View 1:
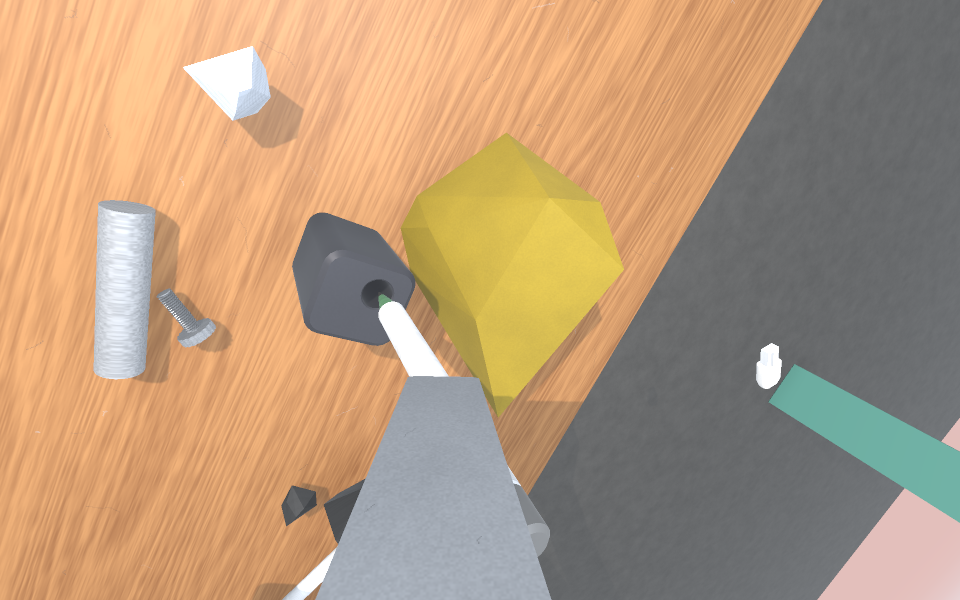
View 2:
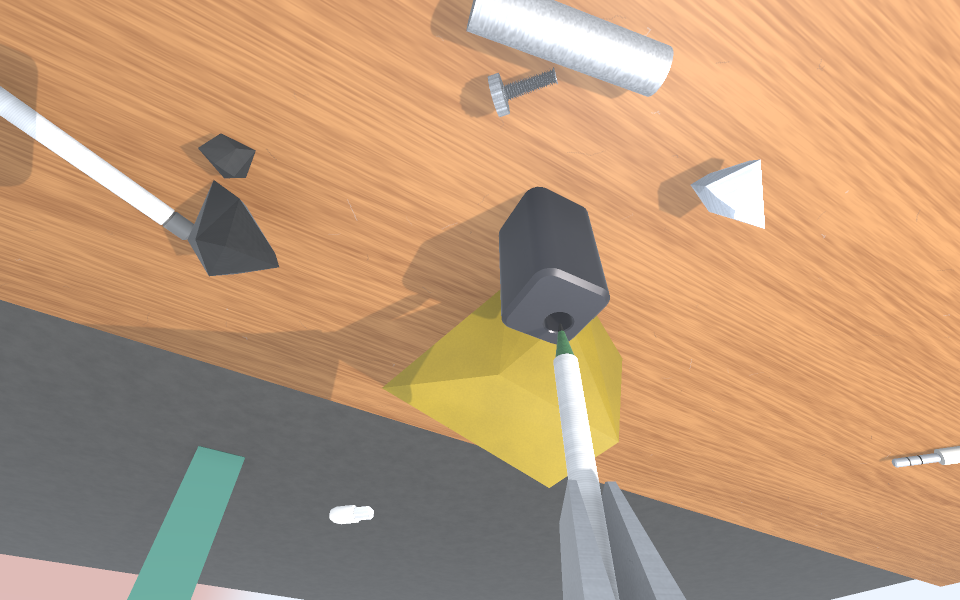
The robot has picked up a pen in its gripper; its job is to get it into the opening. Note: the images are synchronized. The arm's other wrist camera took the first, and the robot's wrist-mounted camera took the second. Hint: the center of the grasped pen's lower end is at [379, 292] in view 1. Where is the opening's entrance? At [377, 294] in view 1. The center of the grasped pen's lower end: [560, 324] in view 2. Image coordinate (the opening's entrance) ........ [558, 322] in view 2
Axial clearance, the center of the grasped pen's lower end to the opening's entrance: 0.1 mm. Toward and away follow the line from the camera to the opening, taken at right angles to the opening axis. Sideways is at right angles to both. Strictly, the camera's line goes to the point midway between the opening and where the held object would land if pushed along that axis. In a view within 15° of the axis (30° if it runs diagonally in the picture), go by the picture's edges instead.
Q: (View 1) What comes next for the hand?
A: It's lined up and straight, so slide it straight in.
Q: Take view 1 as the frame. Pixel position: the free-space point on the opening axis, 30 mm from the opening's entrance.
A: [399, 331]
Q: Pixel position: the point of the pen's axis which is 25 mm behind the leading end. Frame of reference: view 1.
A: [396, 322]
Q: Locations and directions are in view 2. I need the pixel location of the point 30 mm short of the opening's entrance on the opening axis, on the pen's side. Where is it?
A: [567, 386]
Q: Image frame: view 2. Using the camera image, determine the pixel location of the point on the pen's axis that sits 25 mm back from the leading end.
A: [567, 376]
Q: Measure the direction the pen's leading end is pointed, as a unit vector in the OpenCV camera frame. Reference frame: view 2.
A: [0.01, -0.70, 0.71]
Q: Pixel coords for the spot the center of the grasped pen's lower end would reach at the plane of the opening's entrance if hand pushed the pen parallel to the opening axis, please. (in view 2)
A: [559, 323]
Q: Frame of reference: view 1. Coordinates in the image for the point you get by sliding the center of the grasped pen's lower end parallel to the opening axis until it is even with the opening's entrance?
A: [379, 292]
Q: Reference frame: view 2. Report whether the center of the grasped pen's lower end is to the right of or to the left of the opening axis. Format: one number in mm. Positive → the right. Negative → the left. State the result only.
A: 0.5
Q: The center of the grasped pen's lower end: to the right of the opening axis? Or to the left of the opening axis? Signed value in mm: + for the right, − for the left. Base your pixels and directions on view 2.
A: 0.5
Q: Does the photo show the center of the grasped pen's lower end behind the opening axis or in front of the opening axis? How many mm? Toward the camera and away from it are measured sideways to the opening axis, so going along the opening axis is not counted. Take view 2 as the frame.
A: Behind, 0.7 mm
